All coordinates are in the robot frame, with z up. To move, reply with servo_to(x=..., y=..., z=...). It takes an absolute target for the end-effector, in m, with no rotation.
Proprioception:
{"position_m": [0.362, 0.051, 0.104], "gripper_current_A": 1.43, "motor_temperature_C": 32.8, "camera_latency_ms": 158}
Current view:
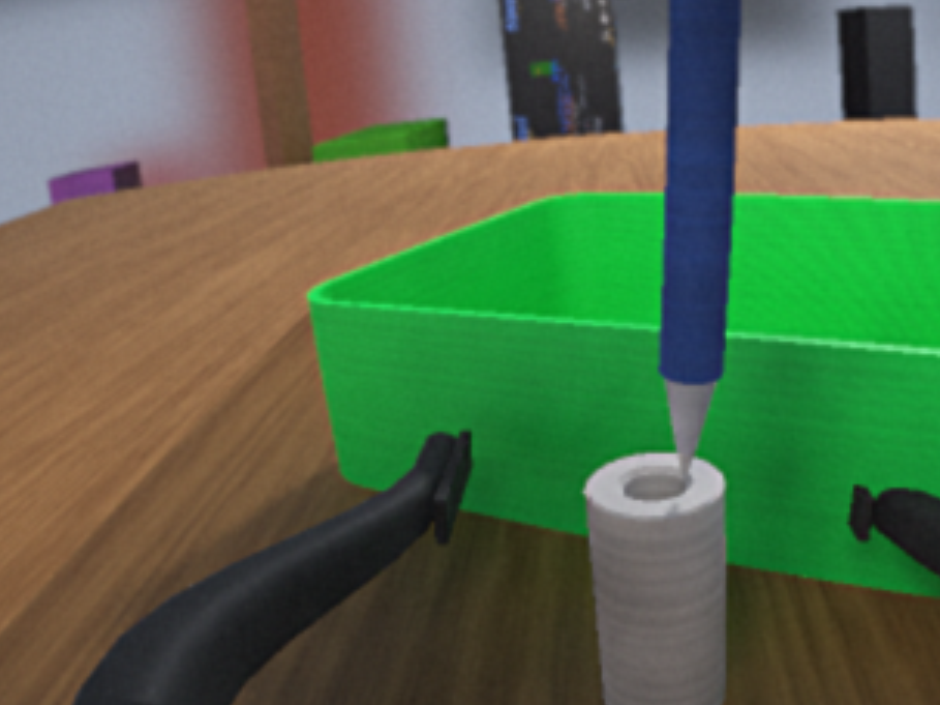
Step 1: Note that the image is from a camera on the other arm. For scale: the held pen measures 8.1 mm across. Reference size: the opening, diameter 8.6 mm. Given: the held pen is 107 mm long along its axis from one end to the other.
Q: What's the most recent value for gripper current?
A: 1.43 A

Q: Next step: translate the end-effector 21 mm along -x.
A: servo_to(x=0.341, y=0.051, z=0.104)

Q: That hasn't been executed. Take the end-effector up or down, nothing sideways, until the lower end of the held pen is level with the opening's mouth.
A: servo_to(x=0.362, y=0.051, z=0.102)
